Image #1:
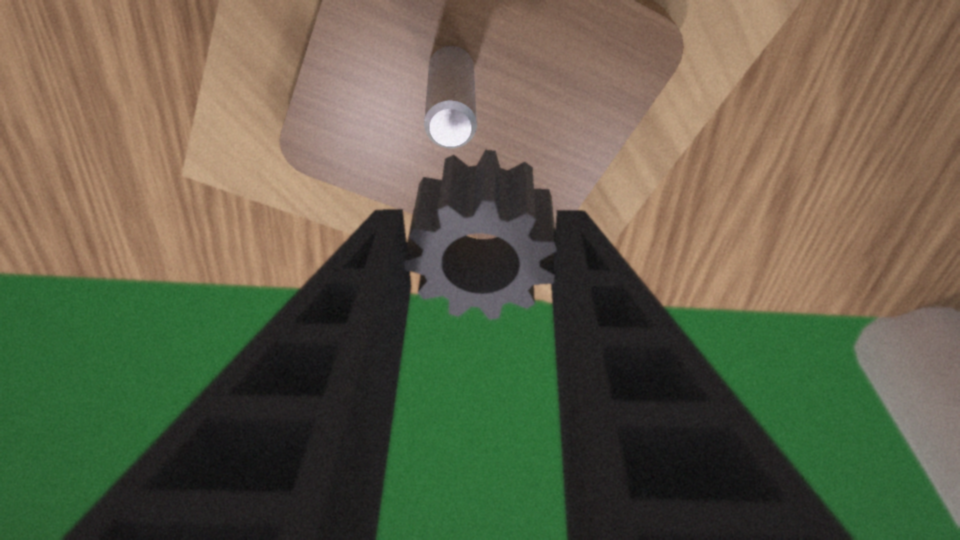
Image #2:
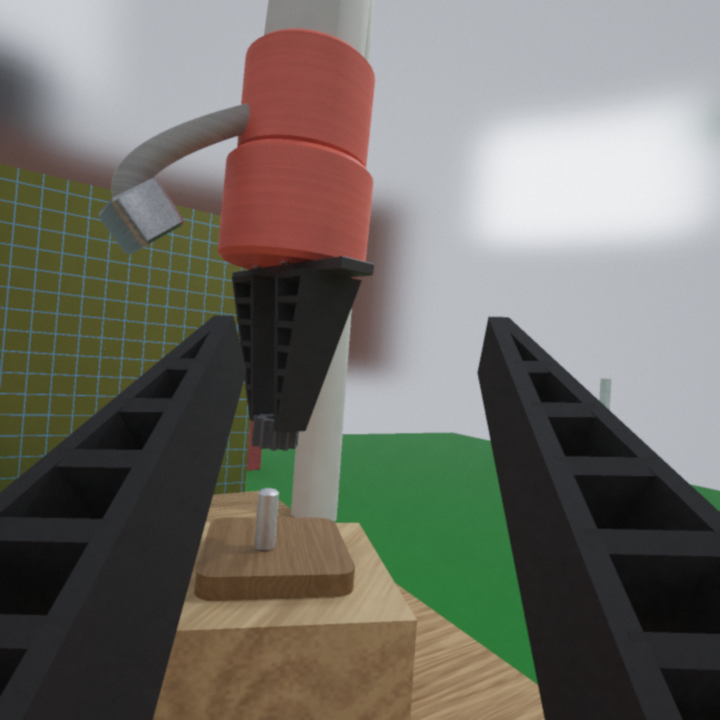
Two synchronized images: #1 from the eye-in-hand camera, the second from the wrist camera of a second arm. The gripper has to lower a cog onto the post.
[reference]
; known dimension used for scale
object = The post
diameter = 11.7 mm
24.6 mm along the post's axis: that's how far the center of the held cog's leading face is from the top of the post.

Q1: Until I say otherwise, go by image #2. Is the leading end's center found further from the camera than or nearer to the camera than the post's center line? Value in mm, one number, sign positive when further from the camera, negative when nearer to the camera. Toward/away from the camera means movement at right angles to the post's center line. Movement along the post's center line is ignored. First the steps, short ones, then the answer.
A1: Image #2: leading end at (274, 445), post at (268, 490)
Image #1: leading end at (483, 210), post at (450, 127)
Let g be the gap along the axis, d the offset away from image #2's camera, and s the offset to the right in image #2
s ≈ 1.3 mm
In image #2 it looks 25.8 mm out along the axis: 0.97 g + 0.26 d = 25.8
In image #1 it looks 6.6 mm across the axis (right is positive): 0.9 d - 0.43 s = 6.6
Solving: g = 24.5 mm, d = 8.0 mm
=> 8.0
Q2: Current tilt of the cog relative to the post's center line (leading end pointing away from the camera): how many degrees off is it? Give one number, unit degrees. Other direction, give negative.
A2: 3
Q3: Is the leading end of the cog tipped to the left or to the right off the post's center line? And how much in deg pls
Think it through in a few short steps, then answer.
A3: Leading end at (274, 445)
10 mm back along its center line: (276, 428)
If it were straight, that would be at (275, 428)
The difference has a component of 0.4 px to the right
At about 1.72 px/mm, that's 0.4 / 1.72 = 0.2 mm
Its tail end leans asin(0.2 / 10) = 1° that way, so its leading end points to the left
=> Left, 1 degree
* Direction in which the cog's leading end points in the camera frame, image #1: [0.03, -0.65, 0.76]
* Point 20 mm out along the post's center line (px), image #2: (271, 455)
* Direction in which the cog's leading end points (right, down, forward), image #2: [-0.10, 0.99, 0.03]
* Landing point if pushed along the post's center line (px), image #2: (271, 487)
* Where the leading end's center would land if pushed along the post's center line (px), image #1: (479, 147)
